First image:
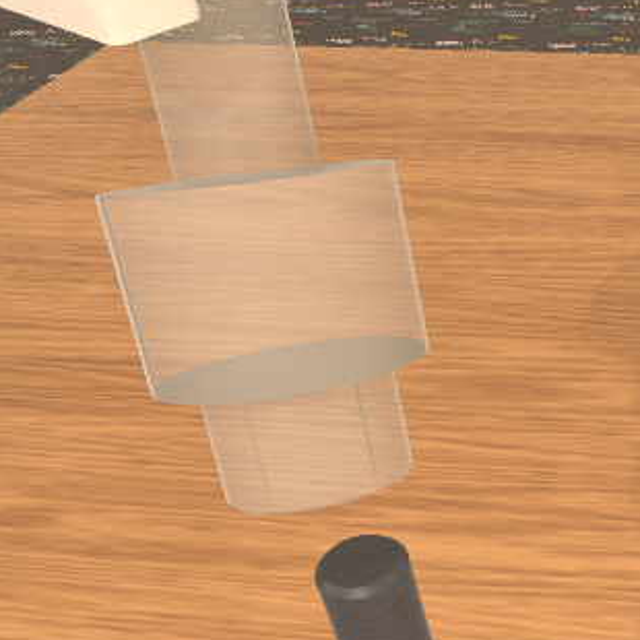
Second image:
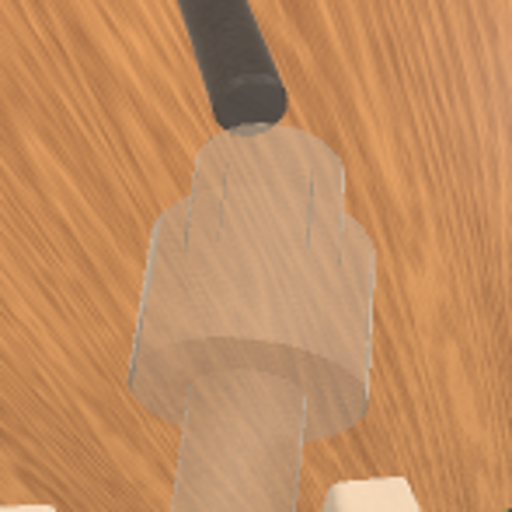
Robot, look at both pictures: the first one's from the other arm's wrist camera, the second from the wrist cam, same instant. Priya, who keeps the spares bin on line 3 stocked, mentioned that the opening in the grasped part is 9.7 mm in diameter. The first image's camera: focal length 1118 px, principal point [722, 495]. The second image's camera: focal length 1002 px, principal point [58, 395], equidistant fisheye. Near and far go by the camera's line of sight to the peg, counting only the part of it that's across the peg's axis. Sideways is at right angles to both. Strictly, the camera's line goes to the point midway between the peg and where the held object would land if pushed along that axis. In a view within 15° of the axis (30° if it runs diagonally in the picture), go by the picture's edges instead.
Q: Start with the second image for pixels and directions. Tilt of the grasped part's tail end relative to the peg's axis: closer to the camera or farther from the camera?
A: farther
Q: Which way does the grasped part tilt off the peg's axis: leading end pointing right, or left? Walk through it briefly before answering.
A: Leading end at [269, 170]
30 mm back along its center line: [244, 422]
If it were straight, that would be at [337, 381]
The difference has a component of 103.9 px left
At about 10.7 px/mm, that's 103.9 / 10.7 = 9.7 mm
Its tail end leans asin(9.7 / 30) = 19° that way, so its leading end points right
=> right
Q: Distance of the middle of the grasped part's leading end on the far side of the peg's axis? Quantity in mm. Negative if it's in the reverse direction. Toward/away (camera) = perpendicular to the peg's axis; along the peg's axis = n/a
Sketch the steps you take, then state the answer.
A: The second image: leading end at [269, 170], peg at [252, 108]
The first image: leading end at [322, 481], peg at [360, 560]
Let g be the gap along the axis, d the offset away from the second image's camera, and s the offset to the right in the second image
s ≈ -0.4 mm
In the second image it looks 7.0 mm out along the axis: 0.61 g + 0.8 d = 7.0
In the first image it looks -1.0 mm across the axis (right is positive): -0.8 d - 0.6 s = -1.0
Solving: g = 9.4 mm, d = 1.5 mm
=> 1.5
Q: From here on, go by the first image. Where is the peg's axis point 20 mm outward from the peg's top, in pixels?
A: [305, 392]
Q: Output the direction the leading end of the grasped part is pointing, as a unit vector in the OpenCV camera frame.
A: [0.10, 0.93, 0.35]
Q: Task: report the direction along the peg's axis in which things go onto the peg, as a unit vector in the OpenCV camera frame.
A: [0.02, 0.76, 0.65]
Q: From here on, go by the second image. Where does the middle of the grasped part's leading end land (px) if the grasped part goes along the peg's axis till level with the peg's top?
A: [252, 120]
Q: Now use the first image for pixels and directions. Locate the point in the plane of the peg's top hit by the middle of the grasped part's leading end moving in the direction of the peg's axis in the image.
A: [346, 555]
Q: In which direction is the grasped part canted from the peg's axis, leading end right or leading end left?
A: left
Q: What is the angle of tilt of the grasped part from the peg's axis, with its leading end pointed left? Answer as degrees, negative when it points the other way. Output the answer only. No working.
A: 5
